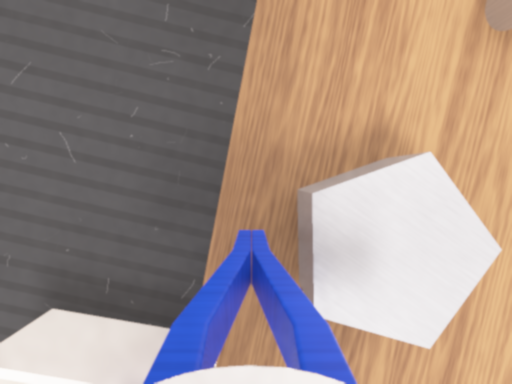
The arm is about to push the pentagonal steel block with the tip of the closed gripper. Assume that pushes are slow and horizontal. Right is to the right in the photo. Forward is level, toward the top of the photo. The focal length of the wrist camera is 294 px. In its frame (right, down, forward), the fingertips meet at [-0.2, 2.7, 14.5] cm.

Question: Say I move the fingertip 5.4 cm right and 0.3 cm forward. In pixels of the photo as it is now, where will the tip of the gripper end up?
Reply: [359, 240]

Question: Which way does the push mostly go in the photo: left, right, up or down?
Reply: right

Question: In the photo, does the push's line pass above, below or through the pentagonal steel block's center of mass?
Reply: Through it

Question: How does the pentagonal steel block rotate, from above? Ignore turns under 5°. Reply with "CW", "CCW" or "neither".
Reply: neither

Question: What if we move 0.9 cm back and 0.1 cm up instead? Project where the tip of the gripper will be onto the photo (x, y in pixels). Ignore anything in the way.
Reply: [251, 264]

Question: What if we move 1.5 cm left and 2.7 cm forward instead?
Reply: [219, 192]
